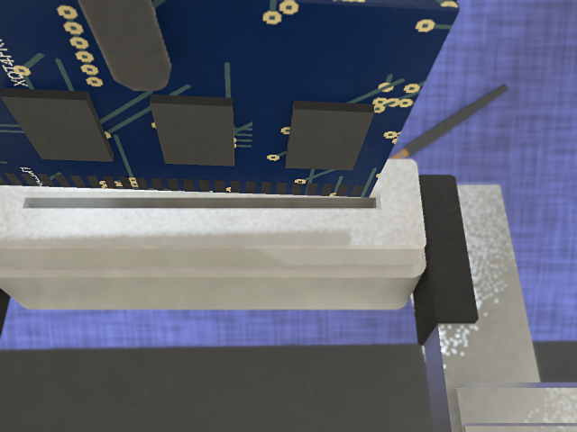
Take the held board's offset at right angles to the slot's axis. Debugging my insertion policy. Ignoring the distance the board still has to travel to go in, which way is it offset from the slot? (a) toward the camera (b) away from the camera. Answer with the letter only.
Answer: a
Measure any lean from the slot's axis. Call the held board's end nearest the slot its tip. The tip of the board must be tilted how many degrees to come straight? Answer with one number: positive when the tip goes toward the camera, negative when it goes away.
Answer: +6°
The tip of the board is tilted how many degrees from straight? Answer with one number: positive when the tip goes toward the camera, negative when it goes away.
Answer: -6°
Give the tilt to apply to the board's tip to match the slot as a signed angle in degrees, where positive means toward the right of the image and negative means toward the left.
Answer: +2°
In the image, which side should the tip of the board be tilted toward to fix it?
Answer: Right
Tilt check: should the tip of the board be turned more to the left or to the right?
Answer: right
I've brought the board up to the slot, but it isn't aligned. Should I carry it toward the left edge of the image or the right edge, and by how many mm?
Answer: The right edge, 3.1 mm
